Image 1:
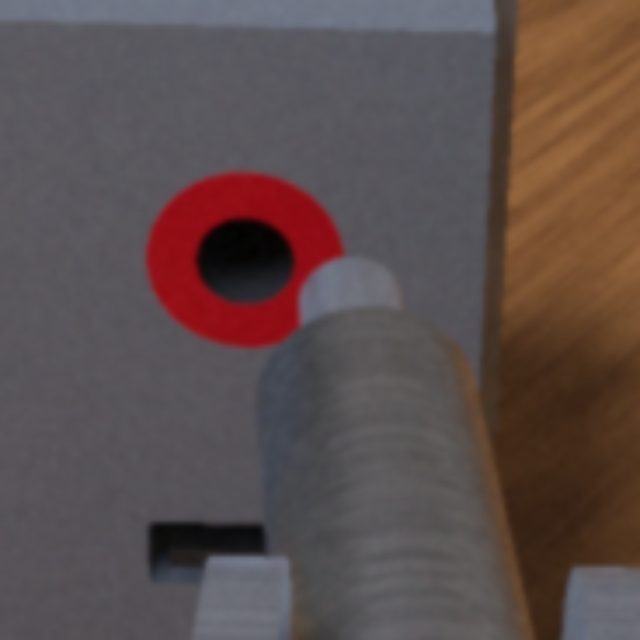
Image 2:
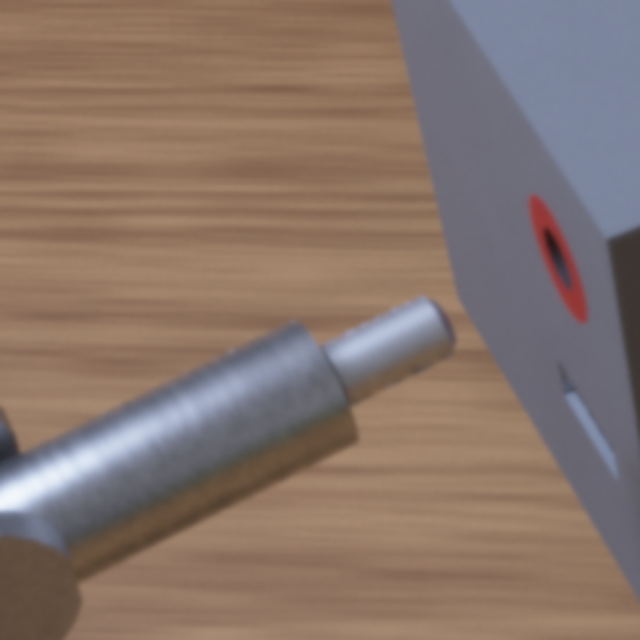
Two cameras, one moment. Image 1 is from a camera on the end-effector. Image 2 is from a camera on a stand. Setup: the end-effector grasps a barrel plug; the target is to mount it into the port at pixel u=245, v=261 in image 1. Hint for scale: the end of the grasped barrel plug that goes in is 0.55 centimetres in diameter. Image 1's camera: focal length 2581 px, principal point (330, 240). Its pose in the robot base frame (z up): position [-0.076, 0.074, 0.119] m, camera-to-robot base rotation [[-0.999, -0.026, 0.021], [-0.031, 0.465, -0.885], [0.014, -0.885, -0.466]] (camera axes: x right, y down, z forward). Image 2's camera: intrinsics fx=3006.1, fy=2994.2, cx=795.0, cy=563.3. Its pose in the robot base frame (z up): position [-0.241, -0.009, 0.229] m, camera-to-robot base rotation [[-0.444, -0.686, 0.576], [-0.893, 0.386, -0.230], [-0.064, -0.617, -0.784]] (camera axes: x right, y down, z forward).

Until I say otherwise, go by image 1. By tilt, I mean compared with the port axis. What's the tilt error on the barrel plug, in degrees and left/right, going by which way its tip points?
5.8° left
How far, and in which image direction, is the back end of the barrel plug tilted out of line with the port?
5.8° to the right
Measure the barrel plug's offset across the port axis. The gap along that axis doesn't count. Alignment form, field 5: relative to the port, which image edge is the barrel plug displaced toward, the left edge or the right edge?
Right edge
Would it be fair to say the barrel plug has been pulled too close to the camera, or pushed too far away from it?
pulled
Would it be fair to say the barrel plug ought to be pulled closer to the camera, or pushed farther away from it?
pushed
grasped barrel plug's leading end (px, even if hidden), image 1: (349, 294)
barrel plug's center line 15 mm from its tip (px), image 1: (372, 445)
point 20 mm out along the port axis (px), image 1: (222, 442)
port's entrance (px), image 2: (558, 259)
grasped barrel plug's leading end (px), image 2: (444, 322)
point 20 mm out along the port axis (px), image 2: (339, 346)
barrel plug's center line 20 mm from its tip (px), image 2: (224, 431)
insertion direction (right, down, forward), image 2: [0.89, -0.39, 0.23]
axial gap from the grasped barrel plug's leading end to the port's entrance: 0.0123 m
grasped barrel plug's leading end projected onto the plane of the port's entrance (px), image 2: (582, 267)
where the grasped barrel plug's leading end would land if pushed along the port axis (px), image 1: (354, 192)
